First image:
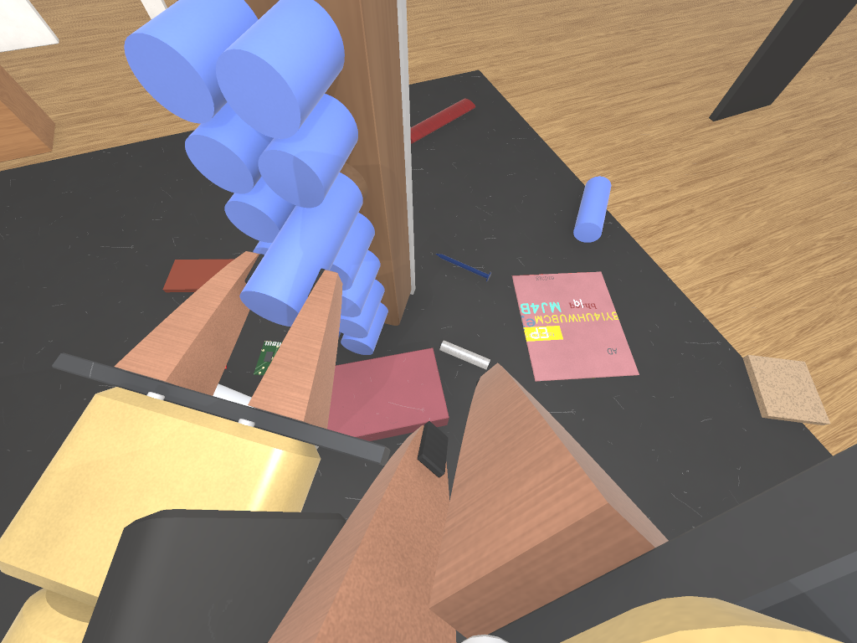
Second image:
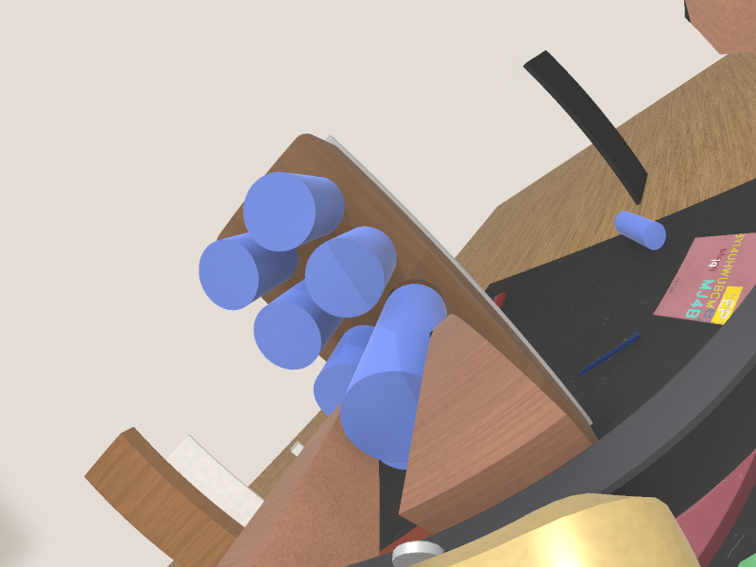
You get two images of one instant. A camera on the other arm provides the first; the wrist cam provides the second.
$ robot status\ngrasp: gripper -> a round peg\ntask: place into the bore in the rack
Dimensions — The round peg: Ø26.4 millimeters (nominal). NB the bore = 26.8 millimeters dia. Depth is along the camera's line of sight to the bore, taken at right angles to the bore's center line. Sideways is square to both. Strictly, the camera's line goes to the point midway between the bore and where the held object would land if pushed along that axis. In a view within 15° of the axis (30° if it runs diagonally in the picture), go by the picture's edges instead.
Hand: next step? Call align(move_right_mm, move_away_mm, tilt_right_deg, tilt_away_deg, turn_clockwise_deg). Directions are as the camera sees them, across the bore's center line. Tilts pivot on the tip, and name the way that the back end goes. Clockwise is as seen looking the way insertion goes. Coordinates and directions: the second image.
align(-0.1, 0.0, 0, 0, 0)
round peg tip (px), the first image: (338, 192)
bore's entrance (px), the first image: (343, 183)
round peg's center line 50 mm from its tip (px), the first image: (296, 267)
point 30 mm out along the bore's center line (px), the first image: (320, 224)
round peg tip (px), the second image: (415, 314)
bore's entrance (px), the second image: (415, 309)
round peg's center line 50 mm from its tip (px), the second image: (405, 373)
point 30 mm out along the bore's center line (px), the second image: (411, 336)
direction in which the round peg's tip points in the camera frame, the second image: [0.16, -0.26, 0.95]
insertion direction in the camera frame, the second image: [0.16, -0.26, 0.95]
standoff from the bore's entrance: 7.0 mm
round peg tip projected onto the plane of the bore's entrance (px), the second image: (415, 309)
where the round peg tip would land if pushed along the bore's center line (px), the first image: (343, 183)
